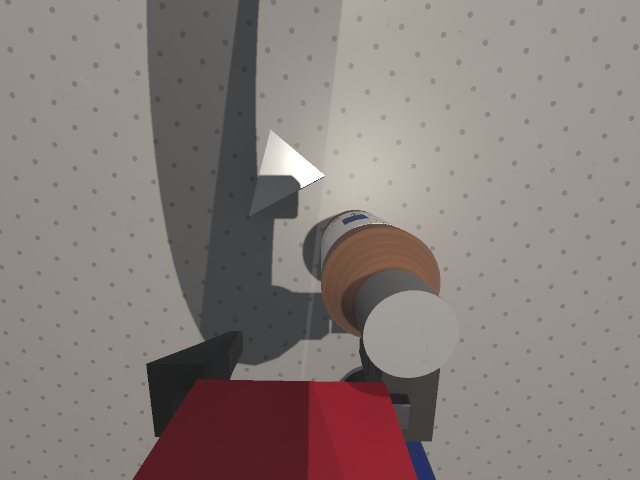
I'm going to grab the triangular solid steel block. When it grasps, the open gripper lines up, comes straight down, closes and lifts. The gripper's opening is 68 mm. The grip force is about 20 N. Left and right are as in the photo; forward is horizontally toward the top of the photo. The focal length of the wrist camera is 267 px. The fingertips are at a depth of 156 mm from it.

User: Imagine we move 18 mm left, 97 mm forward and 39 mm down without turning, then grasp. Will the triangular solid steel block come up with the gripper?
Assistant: No

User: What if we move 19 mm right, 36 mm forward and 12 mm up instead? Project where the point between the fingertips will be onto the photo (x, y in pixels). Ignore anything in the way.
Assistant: (336, 291)

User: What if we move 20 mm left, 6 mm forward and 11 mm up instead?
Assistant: (261, 343)

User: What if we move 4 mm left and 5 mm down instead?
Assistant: (294, 337)

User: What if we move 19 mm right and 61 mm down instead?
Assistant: (330, 298)

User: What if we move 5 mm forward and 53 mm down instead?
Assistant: (306, 297)

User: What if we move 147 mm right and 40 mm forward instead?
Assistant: (565, 275)

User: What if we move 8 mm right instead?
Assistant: (314, 341)
